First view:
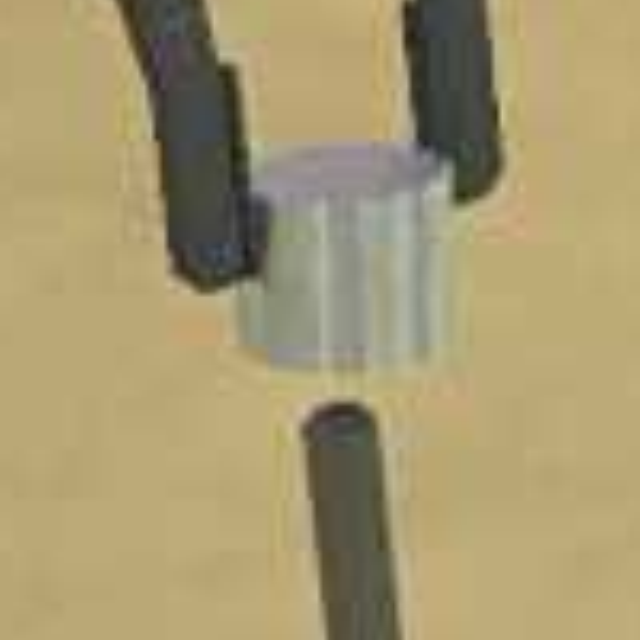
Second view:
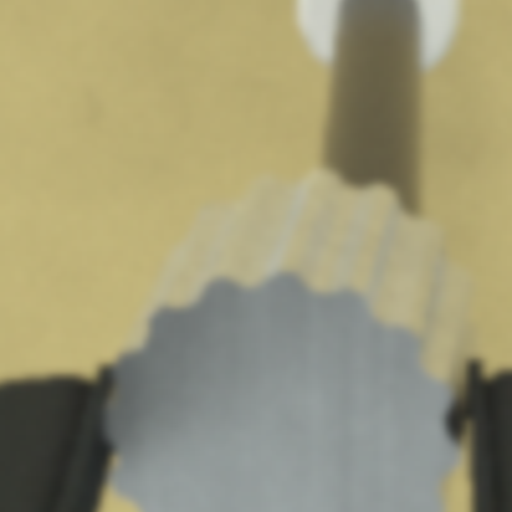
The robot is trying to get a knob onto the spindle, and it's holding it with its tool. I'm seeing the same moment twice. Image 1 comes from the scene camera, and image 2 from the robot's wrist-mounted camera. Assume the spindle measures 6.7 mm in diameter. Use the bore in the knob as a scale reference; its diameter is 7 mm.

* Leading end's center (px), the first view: (348, 341)
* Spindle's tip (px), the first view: (337, 409)
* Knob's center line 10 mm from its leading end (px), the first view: (344, 230)
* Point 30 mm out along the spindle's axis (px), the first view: (300, 84)
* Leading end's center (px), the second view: (317, 323)
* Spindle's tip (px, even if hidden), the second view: (366, 263)
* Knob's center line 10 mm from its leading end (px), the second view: (293, 397)
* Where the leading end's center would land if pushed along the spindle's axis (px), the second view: (320, 290)
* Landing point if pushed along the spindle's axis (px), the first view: (354, 395)
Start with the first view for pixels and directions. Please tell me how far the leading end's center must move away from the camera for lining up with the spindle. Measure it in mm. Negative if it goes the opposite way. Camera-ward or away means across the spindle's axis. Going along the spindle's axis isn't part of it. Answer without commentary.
-2.8
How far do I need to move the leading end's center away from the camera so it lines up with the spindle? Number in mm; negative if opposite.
-2.8
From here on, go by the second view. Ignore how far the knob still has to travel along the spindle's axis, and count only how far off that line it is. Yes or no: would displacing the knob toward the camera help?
Yes
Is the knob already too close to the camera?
No
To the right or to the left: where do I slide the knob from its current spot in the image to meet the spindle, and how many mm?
To the right, 2.6 mm
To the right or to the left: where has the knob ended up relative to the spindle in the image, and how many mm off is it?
To the left, 2.6 mm
